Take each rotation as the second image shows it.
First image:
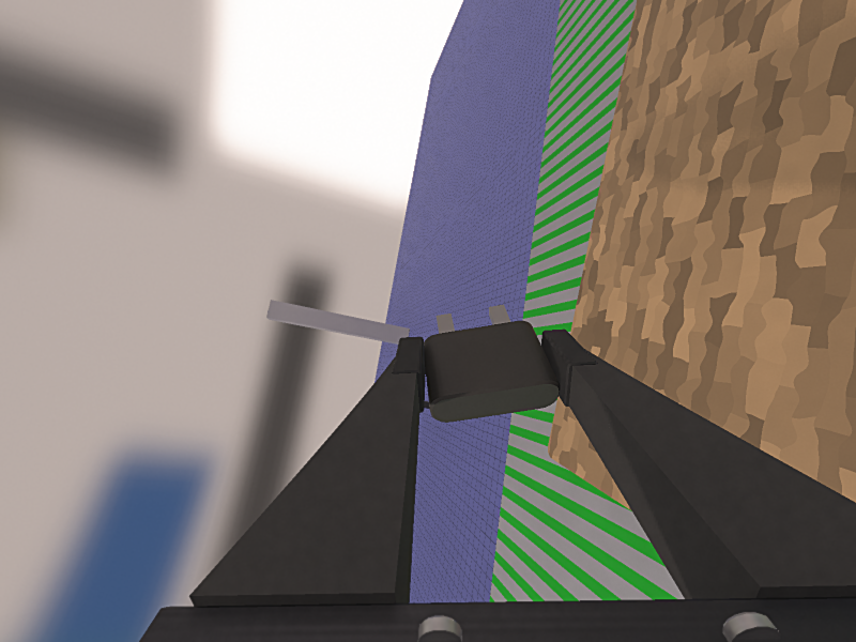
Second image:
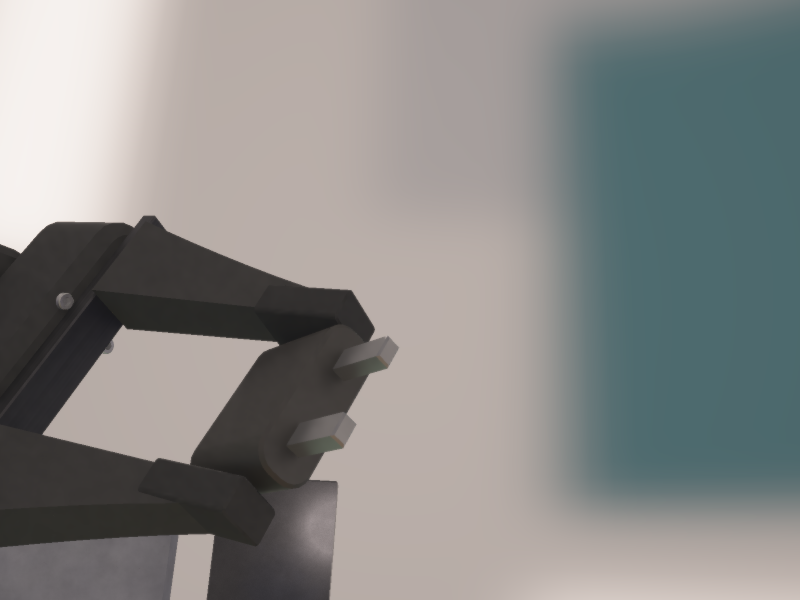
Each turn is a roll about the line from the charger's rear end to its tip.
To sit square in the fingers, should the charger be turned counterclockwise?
yes
